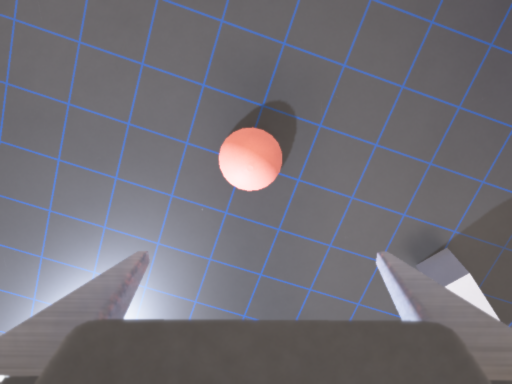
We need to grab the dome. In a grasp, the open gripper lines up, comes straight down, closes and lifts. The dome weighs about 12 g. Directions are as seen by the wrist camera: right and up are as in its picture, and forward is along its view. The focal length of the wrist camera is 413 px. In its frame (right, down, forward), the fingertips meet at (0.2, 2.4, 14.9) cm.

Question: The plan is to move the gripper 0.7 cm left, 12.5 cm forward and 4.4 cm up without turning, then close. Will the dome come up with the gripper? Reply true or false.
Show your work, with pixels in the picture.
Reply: Open fingertips: (187, 161) and (311, 161)
Their height above the table: 0.6 cm
Way in: clear.
The fingers overlap it by 1.5 cm from their tips.
Width at the pads: 4.0 cm
Once gripped, the pads press on it about 20° from head-on.
Weight: about 12 g
Center of mass: (250, 162), 0.0 cm horizontally from the middle of where it's gripped
The pads can hold that.
Answer: true

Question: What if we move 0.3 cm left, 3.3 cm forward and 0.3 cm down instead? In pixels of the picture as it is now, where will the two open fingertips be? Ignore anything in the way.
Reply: (160, 253) and (346, 253)

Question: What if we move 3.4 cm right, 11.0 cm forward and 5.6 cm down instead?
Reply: (248, 317) and (379, 318)
